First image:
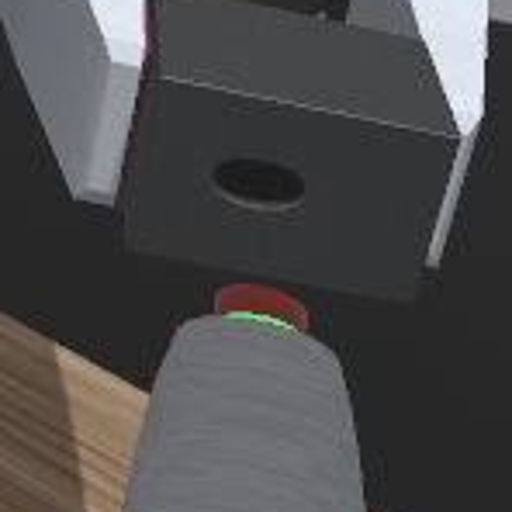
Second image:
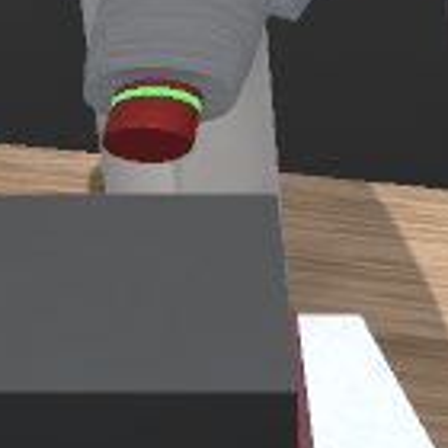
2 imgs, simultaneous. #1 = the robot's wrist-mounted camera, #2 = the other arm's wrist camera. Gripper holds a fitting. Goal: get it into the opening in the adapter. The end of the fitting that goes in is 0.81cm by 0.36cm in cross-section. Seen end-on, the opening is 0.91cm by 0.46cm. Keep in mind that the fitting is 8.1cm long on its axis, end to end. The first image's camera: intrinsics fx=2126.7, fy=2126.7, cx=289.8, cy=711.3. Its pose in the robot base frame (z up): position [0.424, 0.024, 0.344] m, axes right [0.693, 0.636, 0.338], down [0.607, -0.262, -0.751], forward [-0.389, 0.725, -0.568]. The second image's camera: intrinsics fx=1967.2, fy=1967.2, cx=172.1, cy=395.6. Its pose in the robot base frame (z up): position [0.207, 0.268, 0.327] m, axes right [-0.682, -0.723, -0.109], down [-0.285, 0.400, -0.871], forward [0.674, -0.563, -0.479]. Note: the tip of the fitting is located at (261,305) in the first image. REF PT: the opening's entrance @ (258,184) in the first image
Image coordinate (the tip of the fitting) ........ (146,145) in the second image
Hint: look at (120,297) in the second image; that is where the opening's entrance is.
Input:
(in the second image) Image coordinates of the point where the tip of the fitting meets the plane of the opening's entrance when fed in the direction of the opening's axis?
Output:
(142,296)
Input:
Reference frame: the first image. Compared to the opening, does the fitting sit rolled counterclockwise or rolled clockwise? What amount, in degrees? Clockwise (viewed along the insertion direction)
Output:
0.4° clockwise
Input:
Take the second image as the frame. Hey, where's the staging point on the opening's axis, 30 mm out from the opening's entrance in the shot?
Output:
(128,135)
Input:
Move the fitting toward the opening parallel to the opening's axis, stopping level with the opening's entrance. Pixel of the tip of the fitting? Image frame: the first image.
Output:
(242,180)
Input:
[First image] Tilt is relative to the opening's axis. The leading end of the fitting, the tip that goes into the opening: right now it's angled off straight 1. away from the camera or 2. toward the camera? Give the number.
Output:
1
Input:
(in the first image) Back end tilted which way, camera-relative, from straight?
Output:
Toward the camera.
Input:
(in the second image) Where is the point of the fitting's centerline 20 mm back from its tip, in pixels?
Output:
(170,54)
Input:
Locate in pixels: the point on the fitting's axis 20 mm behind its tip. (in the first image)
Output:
(254,403)
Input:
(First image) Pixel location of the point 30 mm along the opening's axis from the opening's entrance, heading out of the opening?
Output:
(281,321)
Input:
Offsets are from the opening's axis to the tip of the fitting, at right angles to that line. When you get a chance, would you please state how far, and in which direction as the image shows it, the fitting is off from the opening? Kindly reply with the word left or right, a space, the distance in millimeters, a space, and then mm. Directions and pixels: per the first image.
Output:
left 1 mm
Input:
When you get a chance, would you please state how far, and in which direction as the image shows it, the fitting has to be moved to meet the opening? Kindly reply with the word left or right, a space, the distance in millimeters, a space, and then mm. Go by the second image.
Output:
left 2 mm
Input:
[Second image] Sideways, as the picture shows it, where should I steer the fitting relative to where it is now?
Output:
Further left
